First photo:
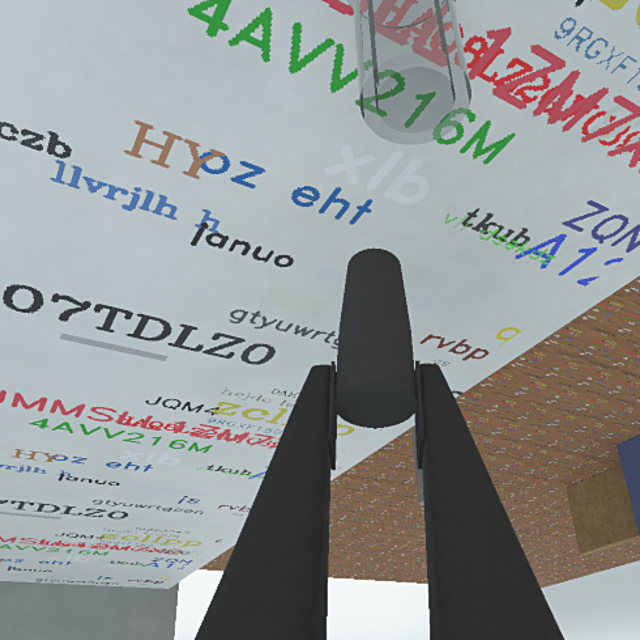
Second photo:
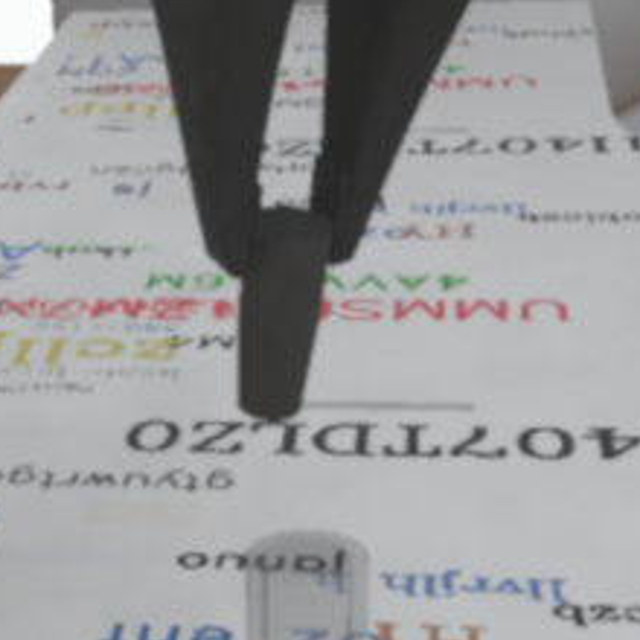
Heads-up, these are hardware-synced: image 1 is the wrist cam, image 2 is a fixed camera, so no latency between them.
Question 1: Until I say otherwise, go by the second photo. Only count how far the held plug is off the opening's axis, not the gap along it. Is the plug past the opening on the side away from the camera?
Yes
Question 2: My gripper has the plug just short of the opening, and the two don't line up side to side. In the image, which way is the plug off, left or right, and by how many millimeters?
Left, 6.2 mm
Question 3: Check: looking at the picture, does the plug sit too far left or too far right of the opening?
Too far left
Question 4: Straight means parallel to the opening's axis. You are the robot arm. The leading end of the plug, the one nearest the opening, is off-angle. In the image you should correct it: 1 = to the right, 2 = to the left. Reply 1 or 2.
1
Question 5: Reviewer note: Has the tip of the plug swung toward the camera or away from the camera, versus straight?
The tip has swung 6° away from the camera.
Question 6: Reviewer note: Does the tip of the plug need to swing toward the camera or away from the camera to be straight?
The tip needs to swing 6° toward the camera.
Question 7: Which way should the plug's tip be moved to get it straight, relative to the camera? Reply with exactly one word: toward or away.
toward
